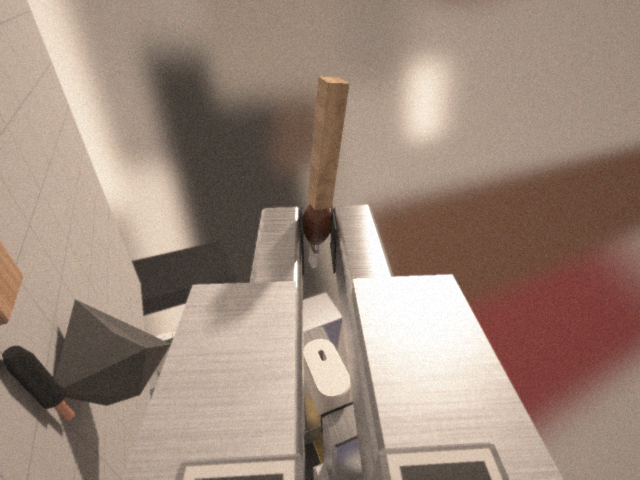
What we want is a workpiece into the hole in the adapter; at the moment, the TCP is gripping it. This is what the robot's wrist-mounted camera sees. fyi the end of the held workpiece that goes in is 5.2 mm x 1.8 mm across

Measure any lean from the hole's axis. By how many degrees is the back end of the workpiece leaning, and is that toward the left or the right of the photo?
7°, toward the right.
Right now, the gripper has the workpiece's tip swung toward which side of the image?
Left
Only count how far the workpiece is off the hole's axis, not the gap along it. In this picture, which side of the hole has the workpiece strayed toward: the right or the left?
It has strayed toward the left.
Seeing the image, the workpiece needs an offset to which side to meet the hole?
The right
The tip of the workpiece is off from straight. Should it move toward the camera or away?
toward
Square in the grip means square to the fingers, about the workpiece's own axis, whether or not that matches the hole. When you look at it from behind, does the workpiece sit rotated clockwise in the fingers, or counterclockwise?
counterclockwise
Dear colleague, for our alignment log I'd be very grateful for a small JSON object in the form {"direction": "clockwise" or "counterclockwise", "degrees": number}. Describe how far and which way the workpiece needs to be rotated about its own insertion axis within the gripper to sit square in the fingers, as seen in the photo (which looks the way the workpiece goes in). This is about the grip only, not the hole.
{"direction": "clockwise", "degrees": 17}
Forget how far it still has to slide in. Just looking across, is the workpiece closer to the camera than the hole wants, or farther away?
farther away
